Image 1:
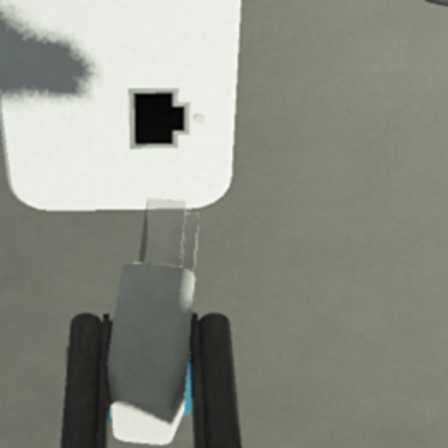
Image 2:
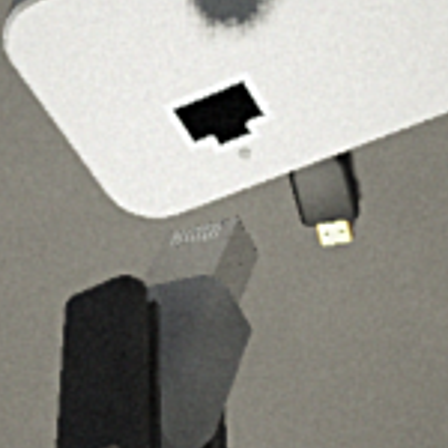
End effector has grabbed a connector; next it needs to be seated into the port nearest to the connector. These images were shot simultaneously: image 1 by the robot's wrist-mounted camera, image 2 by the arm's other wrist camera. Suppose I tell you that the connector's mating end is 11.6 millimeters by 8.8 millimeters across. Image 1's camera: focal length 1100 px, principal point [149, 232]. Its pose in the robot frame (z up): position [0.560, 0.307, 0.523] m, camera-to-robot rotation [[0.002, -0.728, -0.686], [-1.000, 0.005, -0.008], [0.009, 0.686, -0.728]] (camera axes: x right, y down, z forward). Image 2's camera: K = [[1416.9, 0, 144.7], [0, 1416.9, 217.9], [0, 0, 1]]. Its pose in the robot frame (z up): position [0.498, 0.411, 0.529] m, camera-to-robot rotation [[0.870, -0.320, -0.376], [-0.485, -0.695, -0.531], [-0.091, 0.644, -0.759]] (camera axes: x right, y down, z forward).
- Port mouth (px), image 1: [153, 118]
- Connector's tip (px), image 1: [166, 218]
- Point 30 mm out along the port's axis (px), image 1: [155, 226]
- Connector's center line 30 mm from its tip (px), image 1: [148, 373]
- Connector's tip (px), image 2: [212, 242]
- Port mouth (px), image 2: [218, 112]
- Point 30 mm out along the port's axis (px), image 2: [206, 243]
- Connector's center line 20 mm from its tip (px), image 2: [168, 341]
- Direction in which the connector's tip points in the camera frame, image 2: [0.31, -0.61, 0.73]
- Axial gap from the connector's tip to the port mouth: 28 mm
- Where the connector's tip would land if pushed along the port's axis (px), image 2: [222, 121]
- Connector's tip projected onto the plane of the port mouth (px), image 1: [163, 119]

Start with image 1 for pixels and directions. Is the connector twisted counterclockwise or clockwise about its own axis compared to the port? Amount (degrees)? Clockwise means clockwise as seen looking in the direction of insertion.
Clockwise, 1 degree

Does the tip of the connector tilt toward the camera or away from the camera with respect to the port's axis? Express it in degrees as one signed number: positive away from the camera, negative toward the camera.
-11

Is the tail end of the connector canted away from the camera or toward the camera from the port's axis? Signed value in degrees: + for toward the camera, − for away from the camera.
-11

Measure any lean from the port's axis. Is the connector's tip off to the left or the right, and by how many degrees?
The right, 7°

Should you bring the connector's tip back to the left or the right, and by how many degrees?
The left, 7°

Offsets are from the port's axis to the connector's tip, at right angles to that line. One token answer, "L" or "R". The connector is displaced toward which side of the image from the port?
R

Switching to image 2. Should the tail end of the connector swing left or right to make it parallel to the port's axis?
Right

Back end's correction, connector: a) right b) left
a
